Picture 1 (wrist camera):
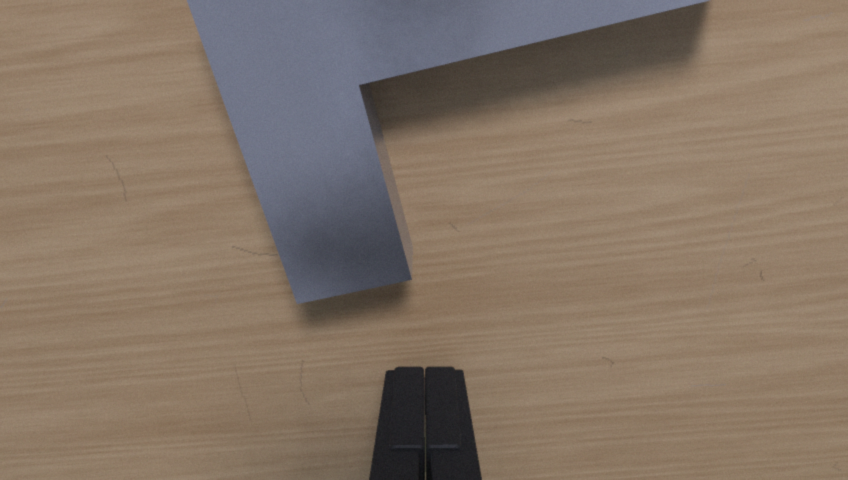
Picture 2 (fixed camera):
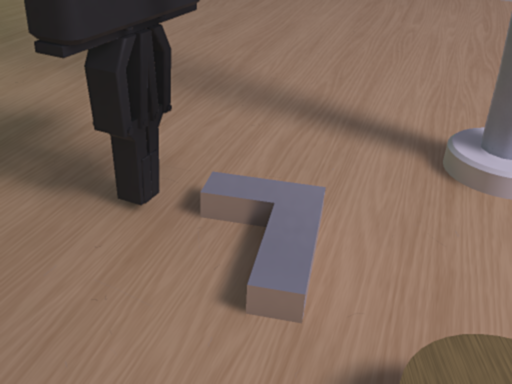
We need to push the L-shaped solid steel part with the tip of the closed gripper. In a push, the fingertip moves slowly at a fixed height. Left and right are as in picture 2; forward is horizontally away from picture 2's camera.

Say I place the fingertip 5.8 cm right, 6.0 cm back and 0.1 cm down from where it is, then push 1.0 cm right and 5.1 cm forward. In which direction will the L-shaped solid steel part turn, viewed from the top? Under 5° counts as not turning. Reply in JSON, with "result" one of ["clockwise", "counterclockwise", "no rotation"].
{"result": "clockwise"}
